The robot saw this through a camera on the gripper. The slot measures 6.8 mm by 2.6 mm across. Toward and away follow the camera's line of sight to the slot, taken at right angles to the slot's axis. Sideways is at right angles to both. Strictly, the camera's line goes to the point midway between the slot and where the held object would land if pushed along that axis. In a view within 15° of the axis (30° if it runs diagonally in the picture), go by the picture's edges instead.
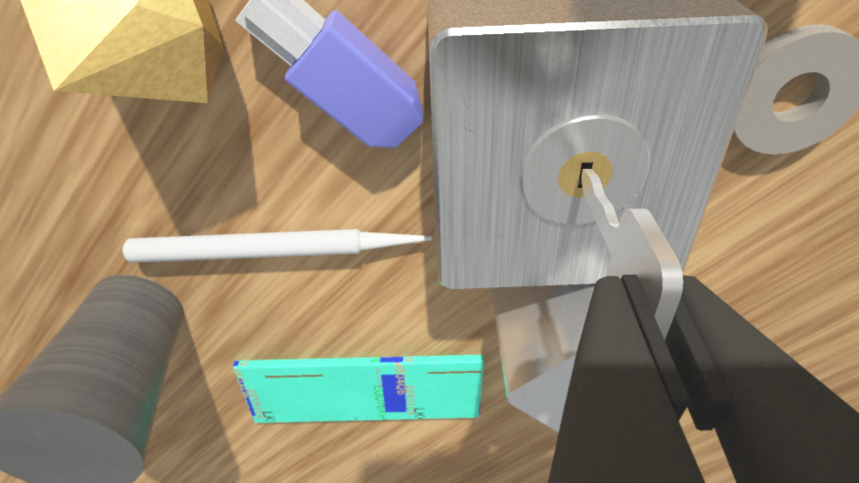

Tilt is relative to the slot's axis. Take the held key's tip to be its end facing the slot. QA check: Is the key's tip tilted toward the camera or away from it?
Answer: The tip is tilted 2° away from the camera.
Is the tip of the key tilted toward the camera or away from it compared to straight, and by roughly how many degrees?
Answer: Away from the camera, 2°
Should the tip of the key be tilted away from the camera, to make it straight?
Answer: No
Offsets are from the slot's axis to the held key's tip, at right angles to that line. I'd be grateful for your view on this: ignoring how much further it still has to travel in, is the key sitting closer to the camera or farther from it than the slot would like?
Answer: closer
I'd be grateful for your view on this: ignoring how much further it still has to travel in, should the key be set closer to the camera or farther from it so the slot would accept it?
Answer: farther
